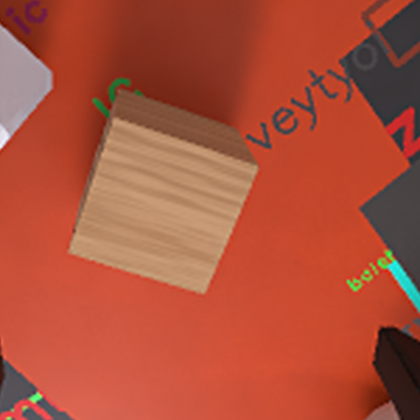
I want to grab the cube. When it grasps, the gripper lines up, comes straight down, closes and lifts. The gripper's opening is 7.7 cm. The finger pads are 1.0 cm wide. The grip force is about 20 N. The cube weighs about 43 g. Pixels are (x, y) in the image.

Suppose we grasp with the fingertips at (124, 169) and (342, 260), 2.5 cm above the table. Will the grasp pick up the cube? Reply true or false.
false
